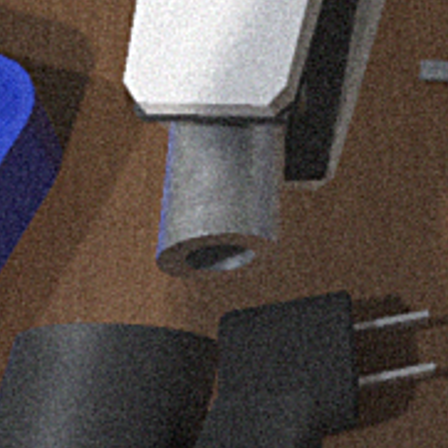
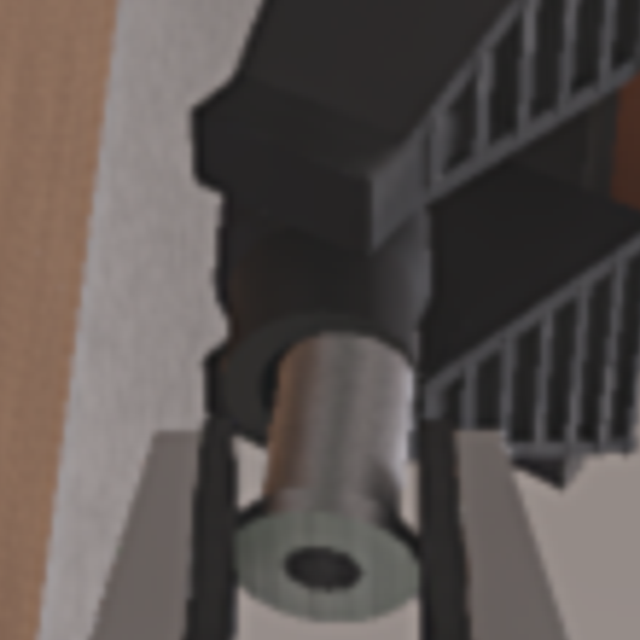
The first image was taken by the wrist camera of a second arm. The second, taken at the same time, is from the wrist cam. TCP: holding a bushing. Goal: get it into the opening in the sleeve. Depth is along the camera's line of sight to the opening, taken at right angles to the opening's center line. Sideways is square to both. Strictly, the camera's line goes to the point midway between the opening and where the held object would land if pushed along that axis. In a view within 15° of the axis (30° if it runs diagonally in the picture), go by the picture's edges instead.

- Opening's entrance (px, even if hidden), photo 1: [121, 343]
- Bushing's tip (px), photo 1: [219, 257]
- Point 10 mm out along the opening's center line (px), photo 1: [150, 227]
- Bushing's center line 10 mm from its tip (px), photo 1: [226, 155]
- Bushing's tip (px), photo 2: [346, 377]
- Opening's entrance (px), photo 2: [322, 388]
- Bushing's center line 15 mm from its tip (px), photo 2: [325, 543]
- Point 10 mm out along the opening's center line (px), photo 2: [322, 476]
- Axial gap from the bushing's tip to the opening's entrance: 6.7 mm
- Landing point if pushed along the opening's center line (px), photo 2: [345, 320]
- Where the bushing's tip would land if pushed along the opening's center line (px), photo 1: [202, 337]
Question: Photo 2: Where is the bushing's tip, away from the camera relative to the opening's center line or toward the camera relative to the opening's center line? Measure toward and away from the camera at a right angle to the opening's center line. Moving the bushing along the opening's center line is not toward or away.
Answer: Toward
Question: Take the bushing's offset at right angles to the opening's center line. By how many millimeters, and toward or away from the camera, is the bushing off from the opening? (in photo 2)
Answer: 7.2 mm toward the camera.
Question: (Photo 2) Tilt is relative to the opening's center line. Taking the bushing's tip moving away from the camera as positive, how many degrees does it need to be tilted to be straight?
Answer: 9°
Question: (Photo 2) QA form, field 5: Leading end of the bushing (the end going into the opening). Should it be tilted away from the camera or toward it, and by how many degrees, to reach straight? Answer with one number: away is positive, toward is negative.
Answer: 9°
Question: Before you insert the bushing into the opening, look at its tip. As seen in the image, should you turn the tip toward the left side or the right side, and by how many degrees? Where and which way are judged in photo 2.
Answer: The left side, 7 degrees
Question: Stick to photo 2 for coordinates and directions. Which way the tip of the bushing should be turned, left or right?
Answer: It should be turned to the left.
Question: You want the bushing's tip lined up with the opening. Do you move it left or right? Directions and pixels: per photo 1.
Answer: Left
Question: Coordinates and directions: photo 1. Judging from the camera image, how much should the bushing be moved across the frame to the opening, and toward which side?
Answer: 6.2 mm toward the left
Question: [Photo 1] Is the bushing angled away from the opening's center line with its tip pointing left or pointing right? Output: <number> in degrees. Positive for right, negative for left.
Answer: +7
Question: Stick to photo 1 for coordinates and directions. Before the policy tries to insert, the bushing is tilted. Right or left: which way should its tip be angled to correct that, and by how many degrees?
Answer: Left, 7 degrees
